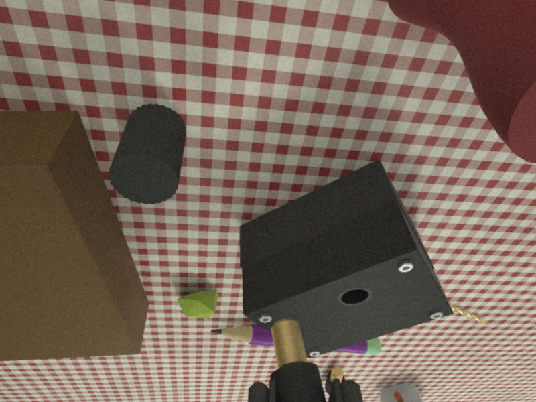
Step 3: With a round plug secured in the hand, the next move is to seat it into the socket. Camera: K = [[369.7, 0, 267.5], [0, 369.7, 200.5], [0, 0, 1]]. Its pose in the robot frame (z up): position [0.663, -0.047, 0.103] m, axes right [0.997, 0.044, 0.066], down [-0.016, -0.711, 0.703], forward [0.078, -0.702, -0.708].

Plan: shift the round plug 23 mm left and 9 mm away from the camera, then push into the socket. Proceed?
Not yet. That move goes the wrong way. Tilt the round plug's tail end 5° left and 4° toward the camera, pivoting on its tip. Shift the round plug 23 mm right and 9 mm away from the camera. Then slide it straight in.
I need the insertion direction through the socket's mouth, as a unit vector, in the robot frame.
[0.00, 0.00, -1.00]
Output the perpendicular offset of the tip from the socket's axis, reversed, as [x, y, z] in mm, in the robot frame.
[24.5, -3.7, 0.0]
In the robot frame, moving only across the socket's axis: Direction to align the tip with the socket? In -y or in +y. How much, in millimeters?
-y, 4 mm
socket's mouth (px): (354, 296)
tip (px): (284, 322)
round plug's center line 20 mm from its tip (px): (298, 395)
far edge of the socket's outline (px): (355, 303)
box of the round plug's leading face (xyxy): [274, 318, 293, 327]
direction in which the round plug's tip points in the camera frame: [-0.16, -0.73, 0.66]
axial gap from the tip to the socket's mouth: 10 mm
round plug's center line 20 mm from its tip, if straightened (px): (291, 395)
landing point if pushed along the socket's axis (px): (281, 293)
